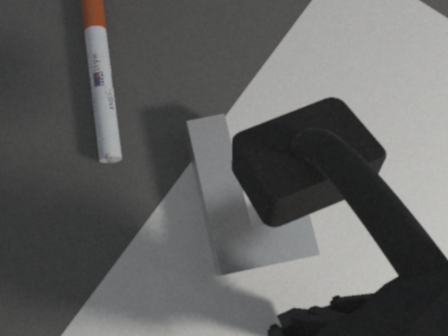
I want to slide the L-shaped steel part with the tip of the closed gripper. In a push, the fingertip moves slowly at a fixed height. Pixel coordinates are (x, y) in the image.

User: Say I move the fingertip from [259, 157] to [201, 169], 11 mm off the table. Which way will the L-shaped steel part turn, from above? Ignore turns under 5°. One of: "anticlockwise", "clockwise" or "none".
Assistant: anticlockwise
